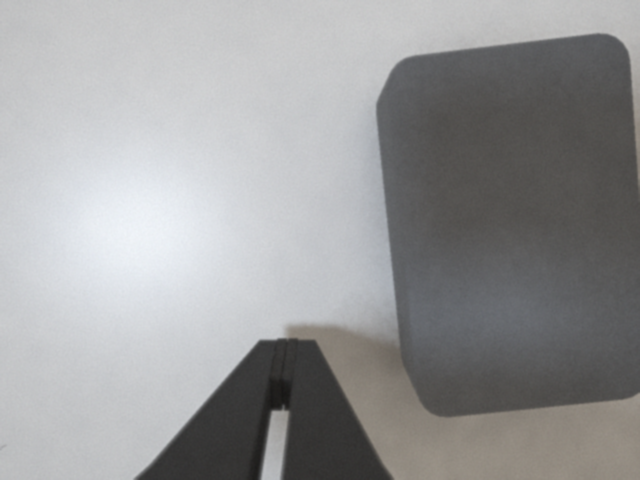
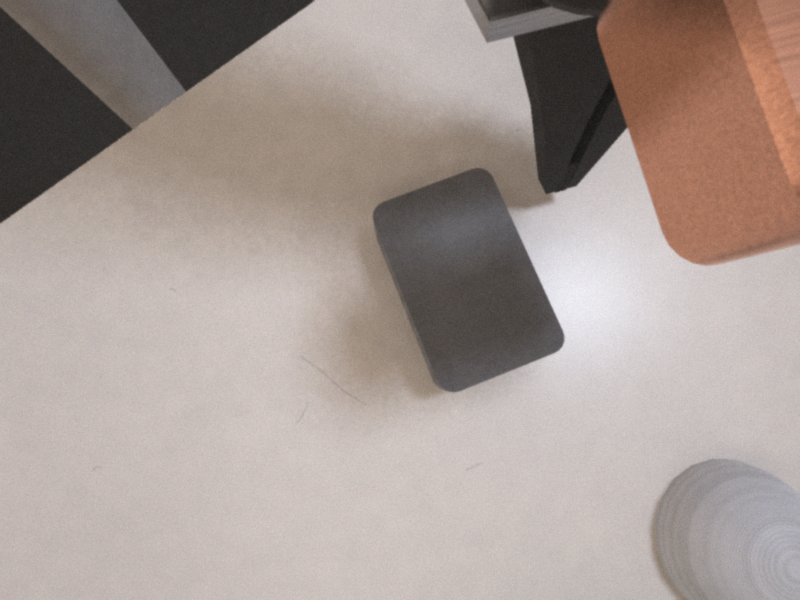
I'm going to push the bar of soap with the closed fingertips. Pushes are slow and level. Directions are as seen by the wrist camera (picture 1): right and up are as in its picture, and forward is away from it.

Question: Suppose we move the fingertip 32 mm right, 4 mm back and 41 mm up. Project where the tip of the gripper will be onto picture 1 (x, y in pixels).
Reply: (420, 183)

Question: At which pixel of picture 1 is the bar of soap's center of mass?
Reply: (501, 228)

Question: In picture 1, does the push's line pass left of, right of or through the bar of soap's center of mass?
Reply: Left of it

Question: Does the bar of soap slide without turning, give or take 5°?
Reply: No.

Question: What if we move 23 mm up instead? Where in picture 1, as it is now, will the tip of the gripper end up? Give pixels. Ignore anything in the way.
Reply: (288, 256)

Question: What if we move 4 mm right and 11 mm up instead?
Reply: (303, 306)
